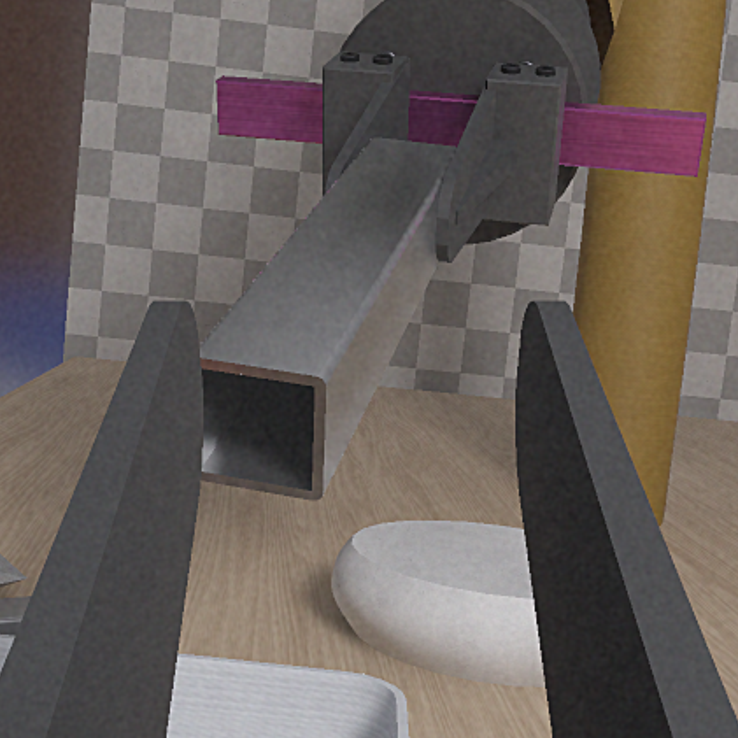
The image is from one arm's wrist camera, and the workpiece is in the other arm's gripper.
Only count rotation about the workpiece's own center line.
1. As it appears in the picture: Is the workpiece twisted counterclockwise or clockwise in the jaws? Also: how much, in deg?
2 degrees clockwise
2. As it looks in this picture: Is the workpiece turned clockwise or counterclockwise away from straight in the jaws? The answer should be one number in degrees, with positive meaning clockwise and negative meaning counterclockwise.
2
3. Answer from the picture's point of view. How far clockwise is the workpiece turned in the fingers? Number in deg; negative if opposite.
2
